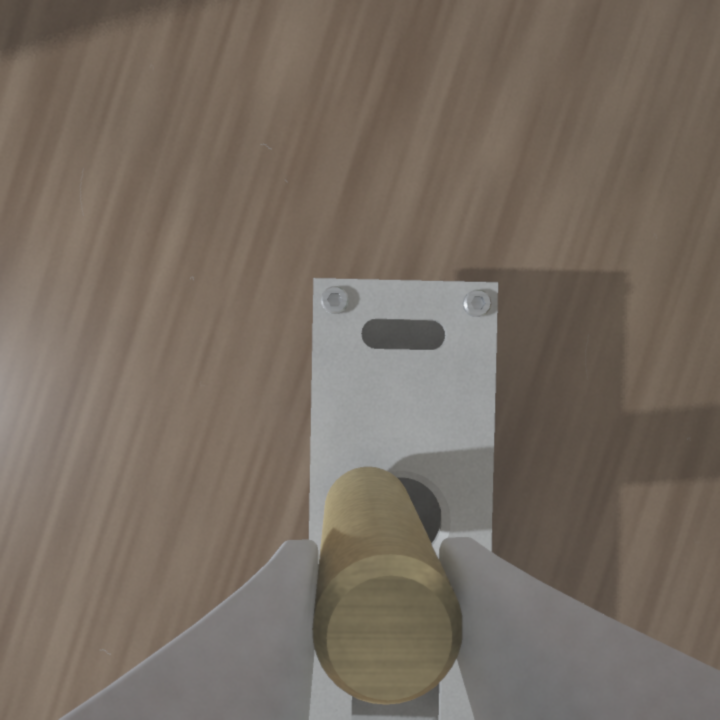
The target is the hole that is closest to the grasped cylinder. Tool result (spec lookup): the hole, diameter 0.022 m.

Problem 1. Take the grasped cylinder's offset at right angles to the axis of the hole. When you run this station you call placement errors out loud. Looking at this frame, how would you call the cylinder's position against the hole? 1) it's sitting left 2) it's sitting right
1
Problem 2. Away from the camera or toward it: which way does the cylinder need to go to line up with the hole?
away
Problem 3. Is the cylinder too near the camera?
Yes
